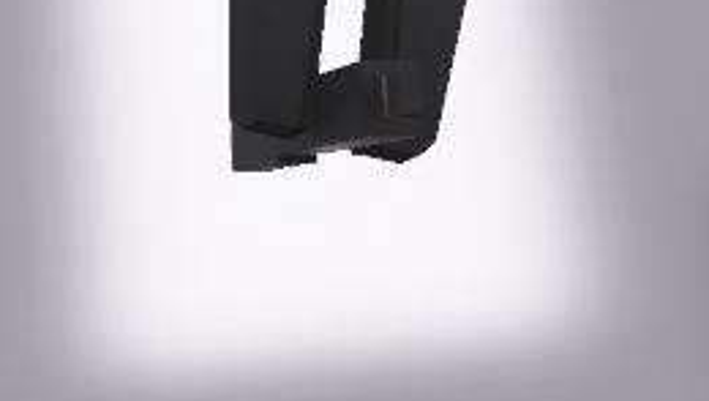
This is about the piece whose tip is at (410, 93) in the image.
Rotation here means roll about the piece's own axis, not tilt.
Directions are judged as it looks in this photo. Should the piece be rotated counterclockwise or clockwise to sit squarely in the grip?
Clockwise
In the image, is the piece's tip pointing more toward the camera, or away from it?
Toward
